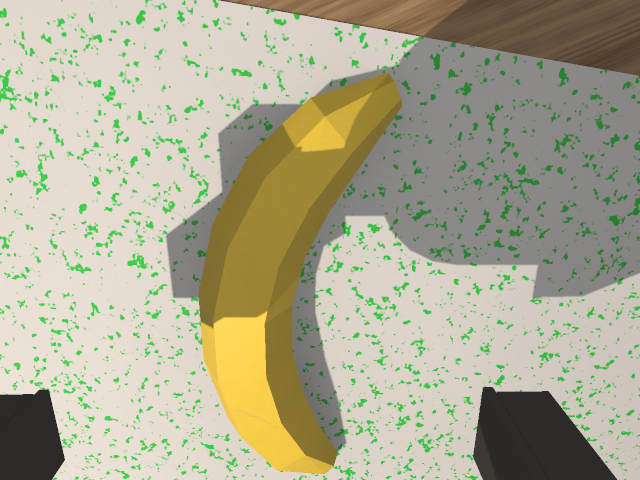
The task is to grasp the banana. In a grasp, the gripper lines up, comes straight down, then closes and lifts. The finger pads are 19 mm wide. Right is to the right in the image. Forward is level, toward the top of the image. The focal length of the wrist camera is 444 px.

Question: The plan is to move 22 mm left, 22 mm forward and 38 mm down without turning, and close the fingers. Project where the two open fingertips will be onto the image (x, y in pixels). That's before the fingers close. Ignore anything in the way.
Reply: [40, 266] and [363, 265]

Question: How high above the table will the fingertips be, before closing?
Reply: 9 mm

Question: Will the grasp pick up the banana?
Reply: Yes

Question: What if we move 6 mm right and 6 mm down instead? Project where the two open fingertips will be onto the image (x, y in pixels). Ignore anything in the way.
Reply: [99, 407] and [494, 404]
